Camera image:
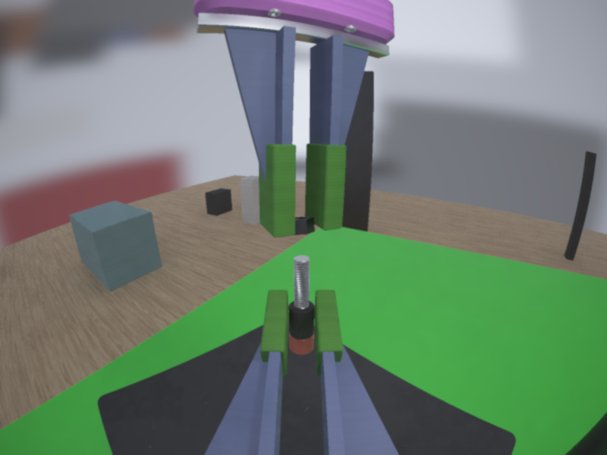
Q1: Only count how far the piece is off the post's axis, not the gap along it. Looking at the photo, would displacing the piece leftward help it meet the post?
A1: No

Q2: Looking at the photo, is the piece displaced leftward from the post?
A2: Yes

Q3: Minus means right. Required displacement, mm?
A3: -1 mm

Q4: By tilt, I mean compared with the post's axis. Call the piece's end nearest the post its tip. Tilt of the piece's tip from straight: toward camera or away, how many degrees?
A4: Toward, 9°

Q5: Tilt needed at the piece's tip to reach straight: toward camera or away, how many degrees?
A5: Away, 9°

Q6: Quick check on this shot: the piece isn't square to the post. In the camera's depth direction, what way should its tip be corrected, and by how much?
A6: Away from the camera, 9°
